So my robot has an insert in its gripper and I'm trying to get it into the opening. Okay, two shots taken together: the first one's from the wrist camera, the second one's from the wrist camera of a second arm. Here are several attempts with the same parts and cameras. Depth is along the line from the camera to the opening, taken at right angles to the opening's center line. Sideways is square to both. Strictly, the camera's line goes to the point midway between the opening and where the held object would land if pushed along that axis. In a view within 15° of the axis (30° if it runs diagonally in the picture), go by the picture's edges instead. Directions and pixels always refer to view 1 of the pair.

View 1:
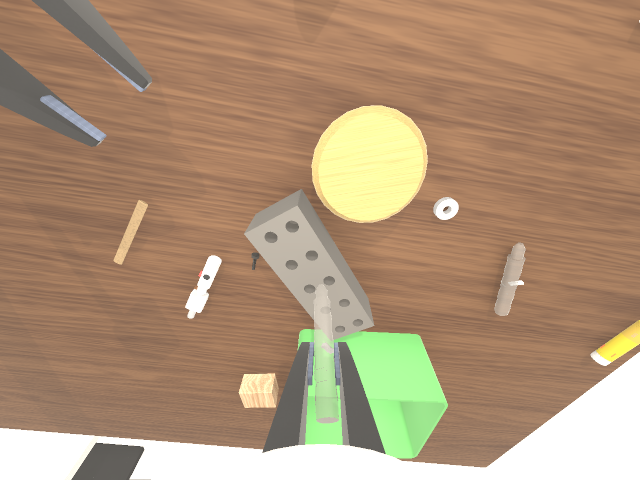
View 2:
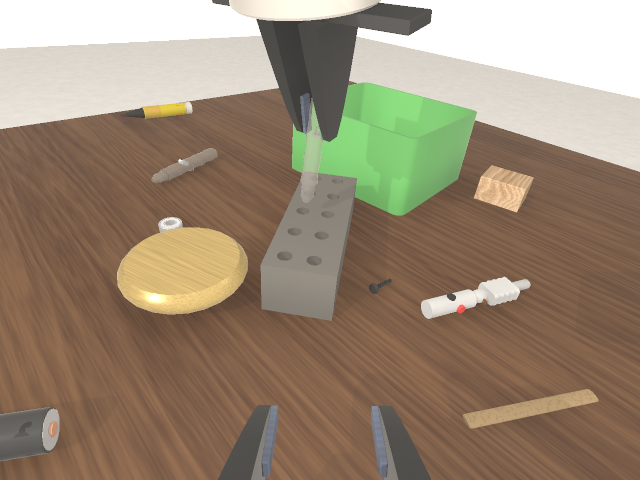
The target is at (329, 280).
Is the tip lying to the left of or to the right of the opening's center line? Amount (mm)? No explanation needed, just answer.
6.1 mm left
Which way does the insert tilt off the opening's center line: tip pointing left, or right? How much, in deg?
3° left
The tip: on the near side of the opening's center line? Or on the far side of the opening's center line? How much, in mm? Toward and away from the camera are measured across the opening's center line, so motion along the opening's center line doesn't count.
4.8 mm to the near side
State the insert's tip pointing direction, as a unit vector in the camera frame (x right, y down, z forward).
[-0.04, -0.66, 0.75]

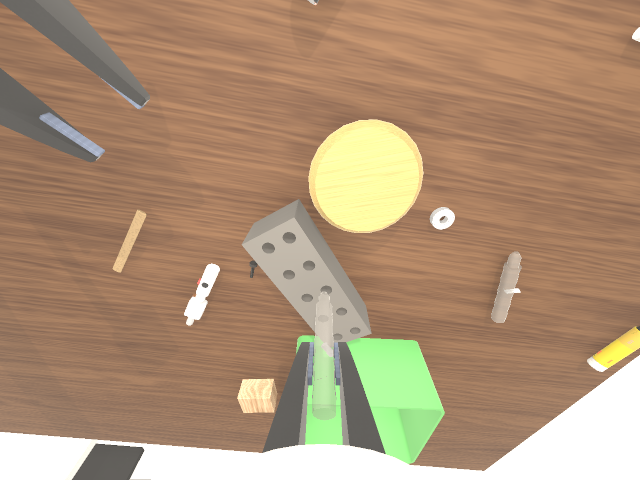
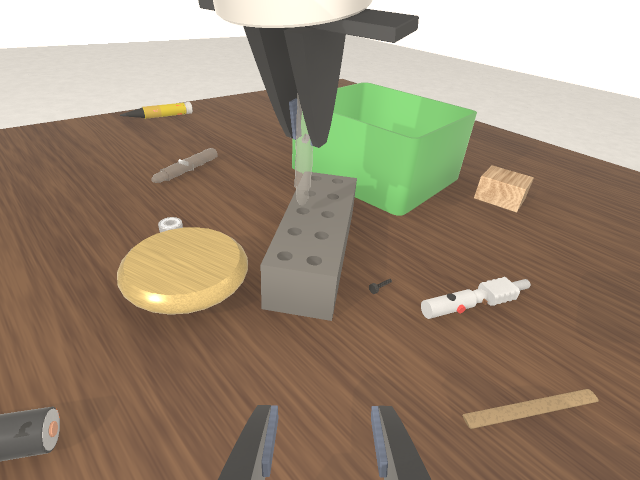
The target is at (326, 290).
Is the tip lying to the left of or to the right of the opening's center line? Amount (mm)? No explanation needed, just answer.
1.7 mm left
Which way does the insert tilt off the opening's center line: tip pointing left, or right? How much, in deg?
0°
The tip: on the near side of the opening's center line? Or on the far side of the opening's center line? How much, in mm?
3.9 mm to the near side
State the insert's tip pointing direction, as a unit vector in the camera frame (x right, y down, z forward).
[0.01, -0.51, 0.86]

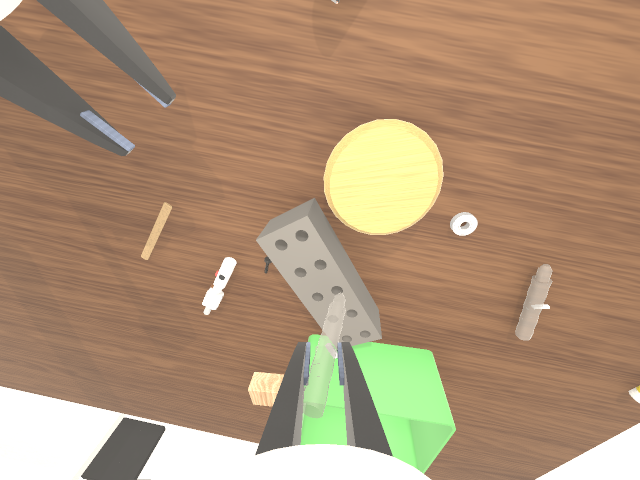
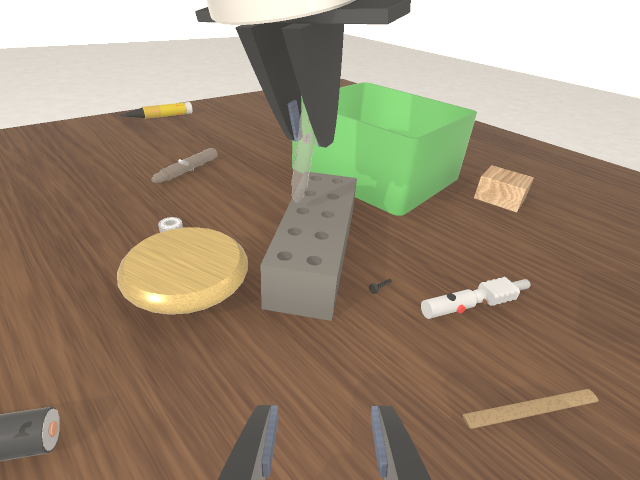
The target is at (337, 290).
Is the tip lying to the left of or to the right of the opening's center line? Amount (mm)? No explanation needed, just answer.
3.3 mm right
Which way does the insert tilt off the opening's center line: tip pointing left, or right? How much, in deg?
7° right
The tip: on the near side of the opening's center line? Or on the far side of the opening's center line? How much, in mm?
3.1 mm to the near side
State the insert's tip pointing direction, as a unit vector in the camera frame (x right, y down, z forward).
[0.24, -0.49, 0.84]

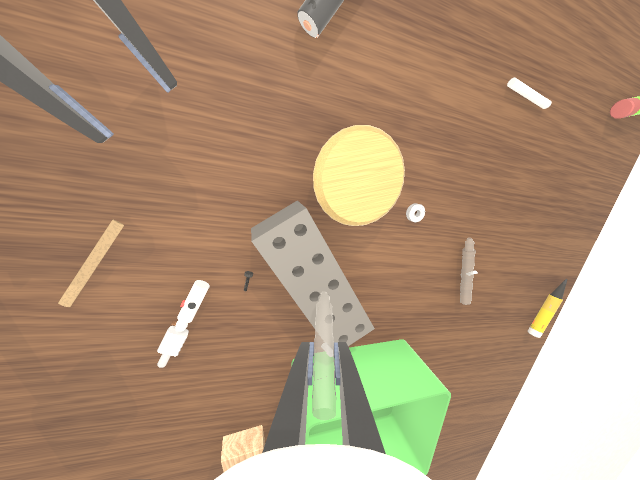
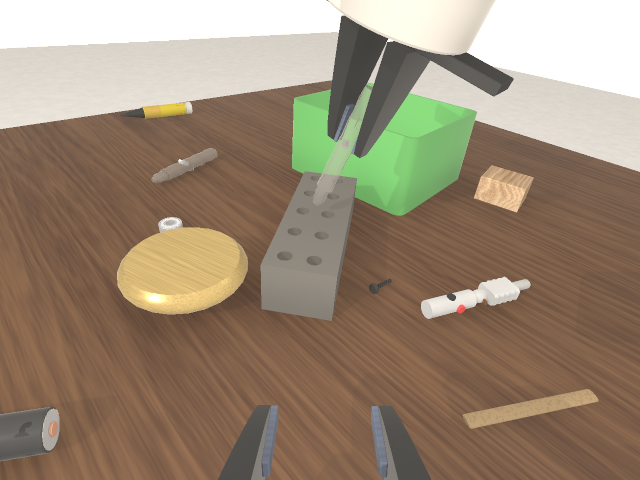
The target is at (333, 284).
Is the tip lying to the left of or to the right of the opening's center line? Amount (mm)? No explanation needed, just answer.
9.9 mm left
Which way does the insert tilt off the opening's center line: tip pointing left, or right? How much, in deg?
20° right
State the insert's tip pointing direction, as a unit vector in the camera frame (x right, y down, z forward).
[0.01, -0.51, 0.86]

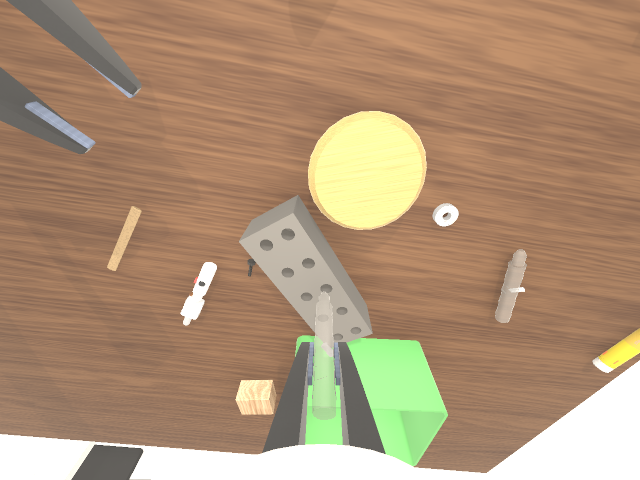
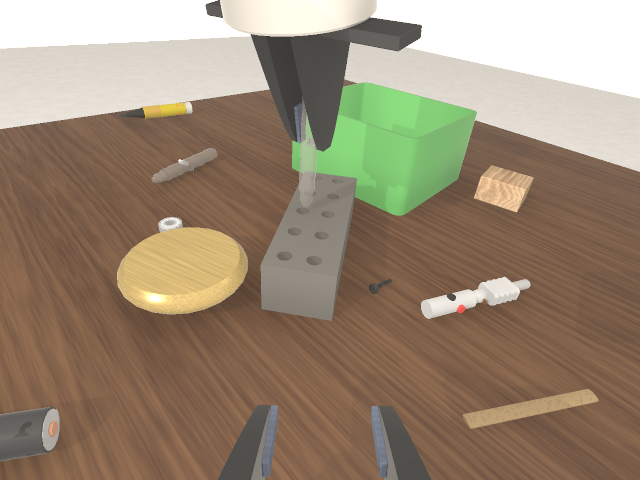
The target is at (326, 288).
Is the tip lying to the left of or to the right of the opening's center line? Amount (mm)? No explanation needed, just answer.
1.7 mm left
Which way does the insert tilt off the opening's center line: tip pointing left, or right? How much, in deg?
0°
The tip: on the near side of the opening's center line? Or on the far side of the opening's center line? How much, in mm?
1.0 mm to the far side
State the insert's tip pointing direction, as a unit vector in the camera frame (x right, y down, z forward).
[0.01, -0.50, 0.86]
